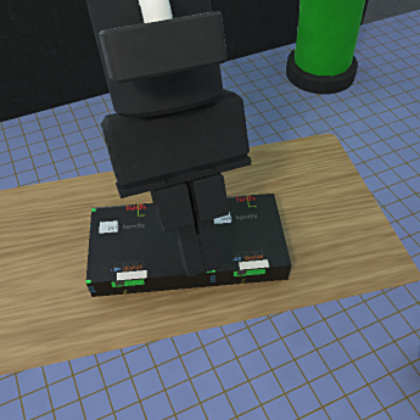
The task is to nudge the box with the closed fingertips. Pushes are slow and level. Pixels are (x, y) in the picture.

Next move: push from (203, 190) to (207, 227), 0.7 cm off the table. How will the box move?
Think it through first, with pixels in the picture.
In the picture, it goes mostly down.
The center of mass is at (187, 242).
The push's line passes right of the center of mass.
Pushing down, right of the center of mass, turns it clockwise.
Answer: It slides, and turns clockwise by about 10° (seen from above).
